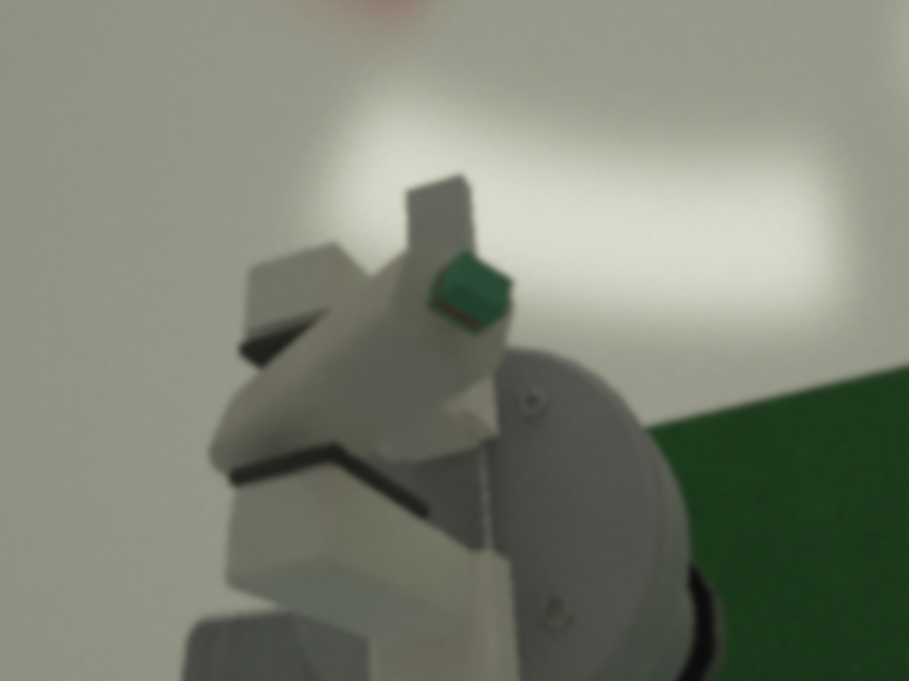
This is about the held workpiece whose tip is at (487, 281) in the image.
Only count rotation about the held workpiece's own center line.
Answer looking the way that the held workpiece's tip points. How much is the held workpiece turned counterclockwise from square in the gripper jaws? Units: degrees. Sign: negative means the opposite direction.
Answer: +17
